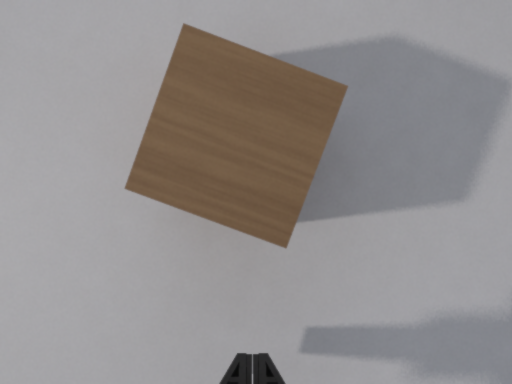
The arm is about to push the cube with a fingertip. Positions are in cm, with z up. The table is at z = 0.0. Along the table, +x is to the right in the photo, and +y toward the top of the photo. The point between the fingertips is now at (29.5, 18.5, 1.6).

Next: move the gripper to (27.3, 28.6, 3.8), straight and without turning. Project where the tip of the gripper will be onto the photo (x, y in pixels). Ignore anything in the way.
(174, 54)

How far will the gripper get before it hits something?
About 5.0 cm

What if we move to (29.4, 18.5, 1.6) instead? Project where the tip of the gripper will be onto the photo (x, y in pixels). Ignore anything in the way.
(249, 365)

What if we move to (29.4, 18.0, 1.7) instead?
(249, 380)
